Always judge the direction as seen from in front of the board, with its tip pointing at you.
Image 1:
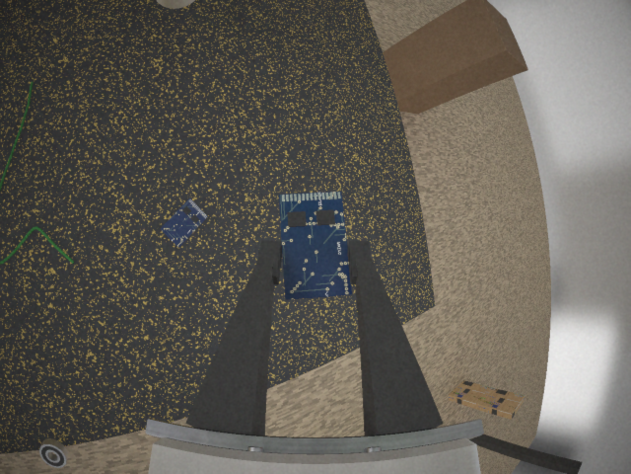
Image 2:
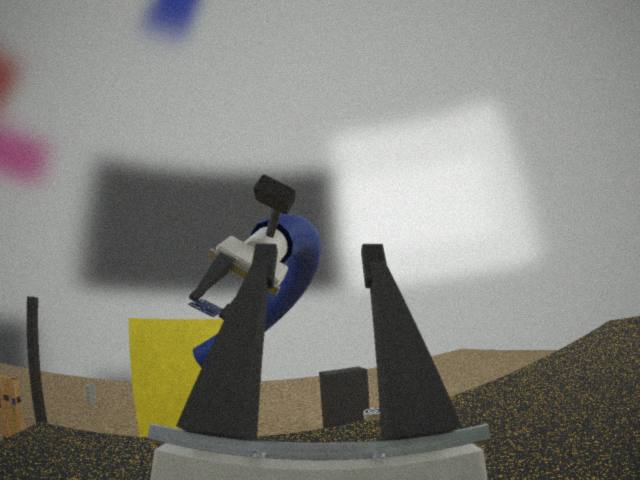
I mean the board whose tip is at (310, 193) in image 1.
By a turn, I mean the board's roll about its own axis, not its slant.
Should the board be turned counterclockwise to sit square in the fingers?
No
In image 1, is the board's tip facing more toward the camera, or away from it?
Away
